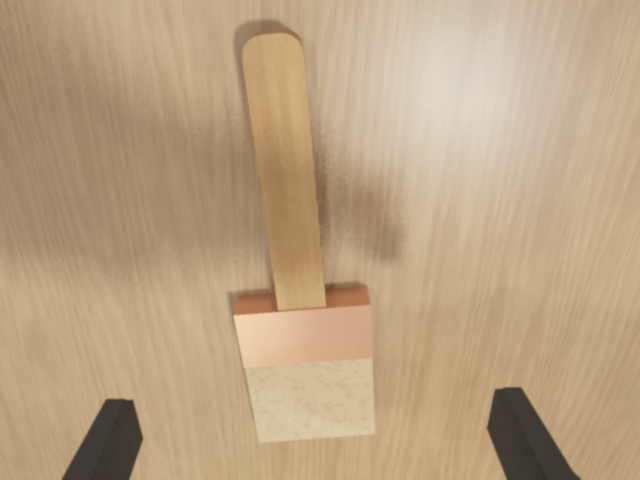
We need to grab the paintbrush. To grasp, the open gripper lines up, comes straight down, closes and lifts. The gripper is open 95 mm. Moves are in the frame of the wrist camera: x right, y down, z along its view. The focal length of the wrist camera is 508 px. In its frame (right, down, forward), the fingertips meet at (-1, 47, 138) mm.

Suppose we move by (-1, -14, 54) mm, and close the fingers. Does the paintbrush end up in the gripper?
No
